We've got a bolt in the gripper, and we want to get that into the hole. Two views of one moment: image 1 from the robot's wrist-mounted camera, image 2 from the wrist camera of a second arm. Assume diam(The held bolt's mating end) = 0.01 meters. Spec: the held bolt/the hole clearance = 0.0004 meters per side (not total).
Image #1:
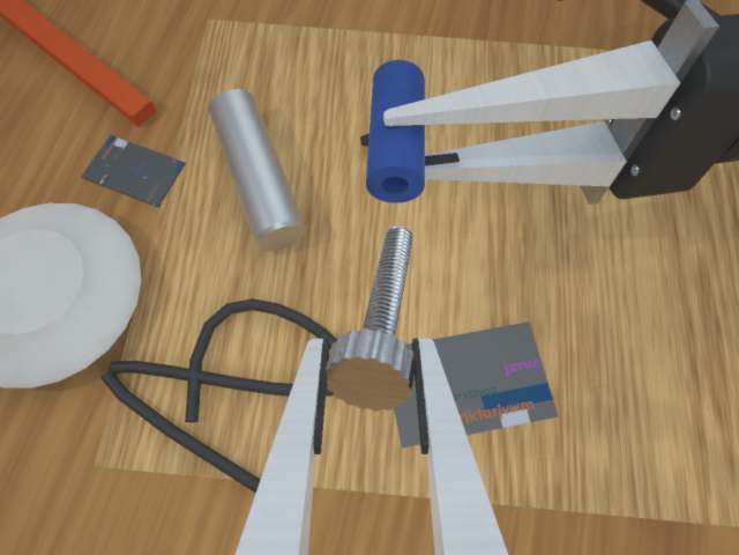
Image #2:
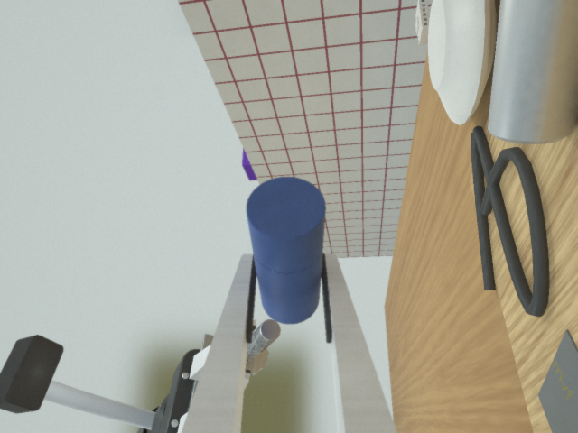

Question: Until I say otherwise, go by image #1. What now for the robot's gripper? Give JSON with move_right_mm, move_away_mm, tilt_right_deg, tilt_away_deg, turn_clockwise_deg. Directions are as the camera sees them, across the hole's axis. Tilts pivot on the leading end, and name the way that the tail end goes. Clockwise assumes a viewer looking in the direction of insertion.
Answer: {"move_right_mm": -2.1, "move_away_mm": 9.4, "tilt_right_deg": 7, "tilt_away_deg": 18, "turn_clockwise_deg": 0}
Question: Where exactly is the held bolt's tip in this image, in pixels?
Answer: (399, 236)
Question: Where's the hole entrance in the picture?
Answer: (395, 185)
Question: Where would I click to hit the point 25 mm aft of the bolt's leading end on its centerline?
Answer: (388, 285)
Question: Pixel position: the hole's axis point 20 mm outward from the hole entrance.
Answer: (393, 227)
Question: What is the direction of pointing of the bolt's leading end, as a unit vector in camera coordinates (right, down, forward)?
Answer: [0.17, -0.68, 0.72]
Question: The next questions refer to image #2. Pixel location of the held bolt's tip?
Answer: (270, 329)
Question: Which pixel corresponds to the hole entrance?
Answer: (290, 296)
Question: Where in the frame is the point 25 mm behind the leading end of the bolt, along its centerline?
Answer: (258, 341)
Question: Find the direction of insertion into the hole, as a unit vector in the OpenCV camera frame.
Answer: [-0.02, -0.60, -0.80]
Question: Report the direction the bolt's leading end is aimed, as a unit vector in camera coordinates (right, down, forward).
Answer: [0.27, -0.45, -0.85]
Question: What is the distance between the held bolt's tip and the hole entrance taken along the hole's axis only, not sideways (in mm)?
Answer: 29.9
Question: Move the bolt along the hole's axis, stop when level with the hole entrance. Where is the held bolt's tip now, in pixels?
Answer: (266, 300)
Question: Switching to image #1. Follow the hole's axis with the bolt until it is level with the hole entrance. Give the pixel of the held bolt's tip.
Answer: (401, 169)
